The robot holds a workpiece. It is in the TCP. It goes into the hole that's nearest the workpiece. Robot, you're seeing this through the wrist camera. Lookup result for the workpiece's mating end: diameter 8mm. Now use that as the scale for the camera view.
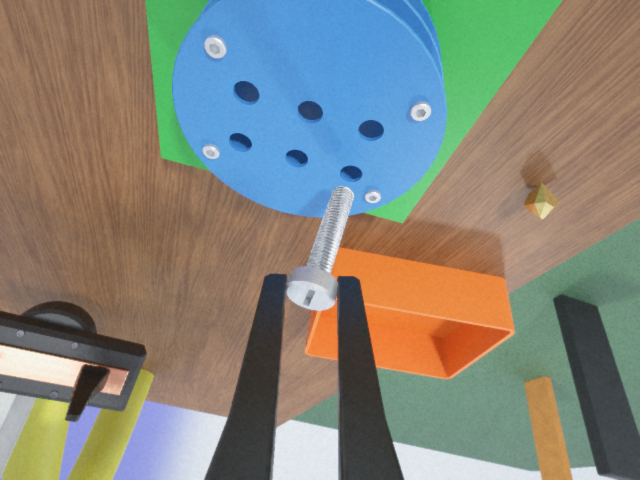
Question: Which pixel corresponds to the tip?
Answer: (343, 193)
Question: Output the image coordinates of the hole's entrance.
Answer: (351, 174)
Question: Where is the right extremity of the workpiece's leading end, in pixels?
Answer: (353, 196)
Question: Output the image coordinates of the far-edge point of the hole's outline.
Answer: (350, 182)
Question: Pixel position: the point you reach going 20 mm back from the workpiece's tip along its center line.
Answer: (329, 236)
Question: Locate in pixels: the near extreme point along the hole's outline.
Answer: (352, 165)
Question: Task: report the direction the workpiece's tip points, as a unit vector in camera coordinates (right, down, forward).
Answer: [0.27, -0.76, 0.59]
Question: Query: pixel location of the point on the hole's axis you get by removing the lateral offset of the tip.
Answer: (348, 193)
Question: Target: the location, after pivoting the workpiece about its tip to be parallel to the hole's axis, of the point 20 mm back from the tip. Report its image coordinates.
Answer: (338, 238)
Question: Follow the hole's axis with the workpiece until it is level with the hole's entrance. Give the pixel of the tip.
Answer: (345, 174)
